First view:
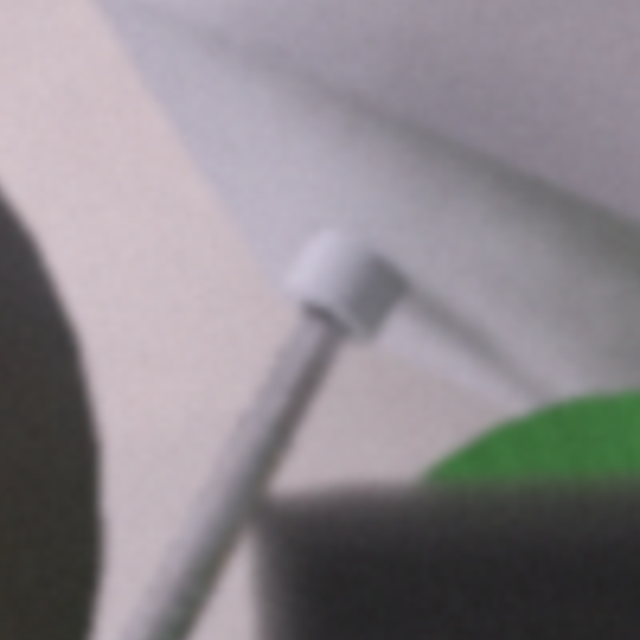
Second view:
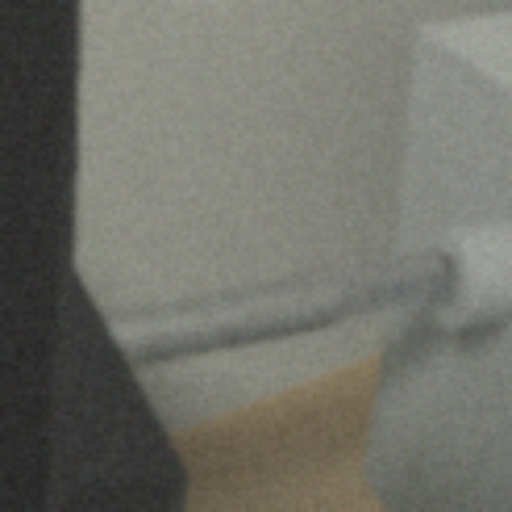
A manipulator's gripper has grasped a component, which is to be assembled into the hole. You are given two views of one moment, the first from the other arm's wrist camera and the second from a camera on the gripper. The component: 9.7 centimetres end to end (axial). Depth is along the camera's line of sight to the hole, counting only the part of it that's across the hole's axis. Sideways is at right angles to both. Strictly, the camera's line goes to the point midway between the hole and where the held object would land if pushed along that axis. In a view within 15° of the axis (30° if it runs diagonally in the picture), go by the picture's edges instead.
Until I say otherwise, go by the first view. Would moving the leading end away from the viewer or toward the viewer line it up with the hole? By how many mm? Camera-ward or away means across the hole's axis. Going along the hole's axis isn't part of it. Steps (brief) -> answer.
The first view: leading end at (324, 324), hole at (326, 317)
The second view: leading end at (439, 271), hole at (447, 281)
Let g be the gap along the axis, d the offset away from the first view's camera, and s the offset to the right in the first view
s ≈ 0.1 mm
In the first view it looks 0.6 mm out along the axis: 0.97 g + 0.25 d = 0.6
In the second view it looks -0.9 mm across the axis (down is positive): -0.82 d + 0.57 s = -0.9
Solving: g = 0.3 mm, d = 1.2 mm
So: toward, 1.2 mm

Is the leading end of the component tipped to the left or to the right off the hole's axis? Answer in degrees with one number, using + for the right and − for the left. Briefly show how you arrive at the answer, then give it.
Leading end at (324, 324)
20 mm back along its center line: (211, 535)
If it were straight, that would be at (194, 527)
The difference has a component of 18.0 px to the right
At about 12.62 px/mm, that's 18.0 / 12.62 = 1.4 mm
Its rear end leans asin(1.4 / 20) = 4° that way, so its leading end points to the left
So: -4
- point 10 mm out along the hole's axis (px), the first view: (262, 418)
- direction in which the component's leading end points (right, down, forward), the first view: [0.39, -0.86, 0.33]
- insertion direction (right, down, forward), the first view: [0.46, -0.83, 0.32]
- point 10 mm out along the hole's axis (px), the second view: (340, 299)
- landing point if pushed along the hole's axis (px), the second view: (442, 271)
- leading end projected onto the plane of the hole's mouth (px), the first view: (326, 321)

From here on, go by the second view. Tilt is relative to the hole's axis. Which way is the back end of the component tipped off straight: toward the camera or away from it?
The back end is tipped away from the camera.

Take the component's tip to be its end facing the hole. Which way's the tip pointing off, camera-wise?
Toward the camera.
